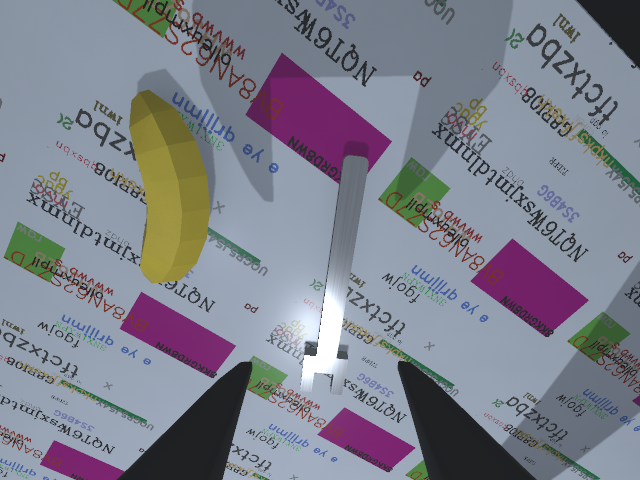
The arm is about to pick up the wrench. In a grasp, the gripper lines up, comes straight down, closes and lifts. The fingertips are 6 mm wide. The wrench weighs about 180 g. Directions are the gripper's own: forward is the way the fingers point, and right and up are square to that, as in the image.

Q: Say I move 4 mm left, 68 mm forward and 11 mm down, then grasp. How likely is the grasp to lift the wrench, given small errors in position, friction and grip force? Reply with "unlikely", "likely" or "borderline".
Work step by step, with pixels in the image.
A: Open fingertips: [271, 305] and [367, 305]
Their height above the table: 4 mm
Way in: clear.
The fingers overlap it by 5 mm from their tips.
Width at the pads: 14 mm
Once gripped, the pads press on it about 10° from head-on.
Weight: about 180 g
Center of mass: [334, 299], 5 mm horizontally from the middle of where it's gripped
The pads can hold that.
Answer: likely

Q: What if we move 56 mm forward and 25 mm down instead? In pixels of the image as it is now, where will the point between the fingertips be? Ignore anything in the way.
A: [324, 333]

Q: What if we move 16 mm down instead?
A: [324, 392]

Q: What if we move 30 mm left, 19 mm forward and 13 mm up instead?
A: [264, 315]

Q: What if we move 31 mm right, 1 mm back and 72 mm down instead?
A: [384, 476]

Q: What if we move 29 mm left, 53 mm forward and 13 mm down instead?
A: [278, 320]
